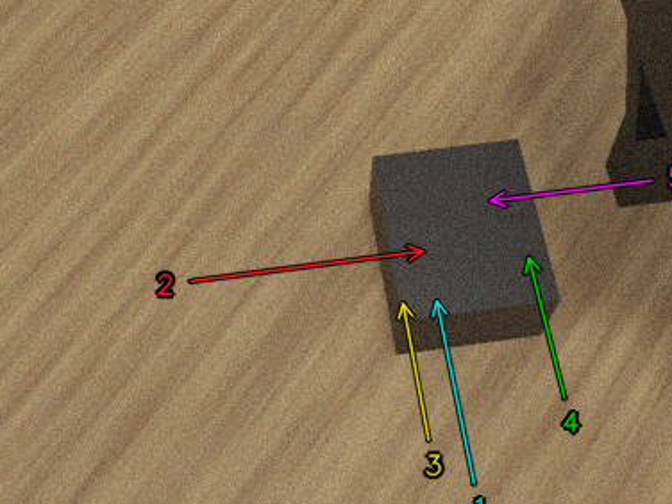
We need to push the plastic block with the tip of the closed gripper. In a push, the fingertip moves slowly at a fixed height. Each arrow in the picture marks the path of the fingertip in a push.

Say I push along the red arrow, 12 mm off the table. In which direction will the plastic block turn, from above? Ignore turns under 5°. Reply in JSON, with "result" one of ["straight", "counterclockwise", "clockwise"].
{"result": "straight"}

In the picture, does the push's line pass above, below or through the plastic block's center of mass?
Through it

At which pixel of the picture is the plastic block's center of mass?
(457, 246)

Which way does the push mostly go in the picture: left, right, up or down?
right

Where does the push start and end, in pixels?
From (190, 281) to (422, 251)
